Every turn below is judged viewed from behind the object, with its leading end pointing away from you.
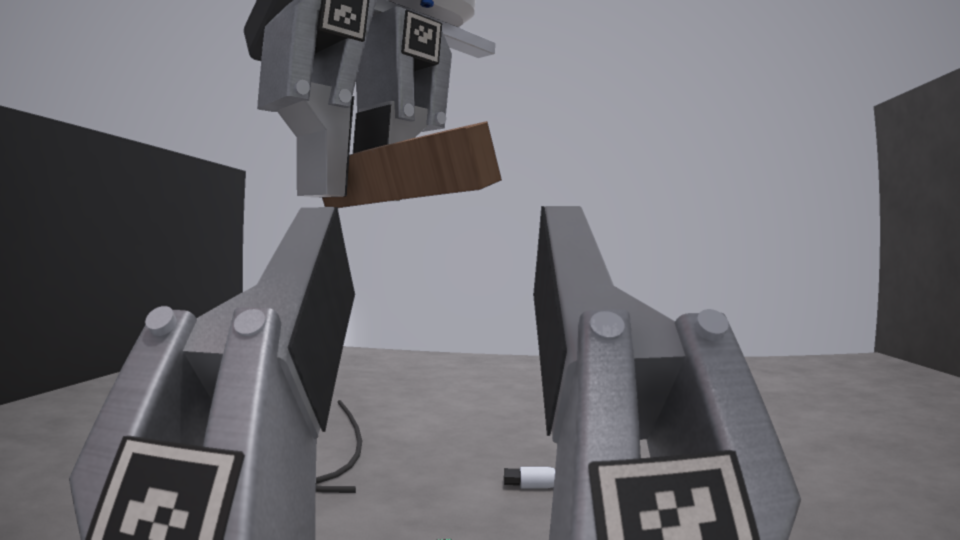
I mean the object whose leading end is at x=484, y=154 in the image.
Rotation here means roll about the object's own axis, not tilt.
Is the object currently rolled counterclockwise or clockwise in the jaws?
clockwise

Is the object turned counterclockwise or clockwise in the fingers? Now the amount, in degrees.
clockwise, 22 degrees
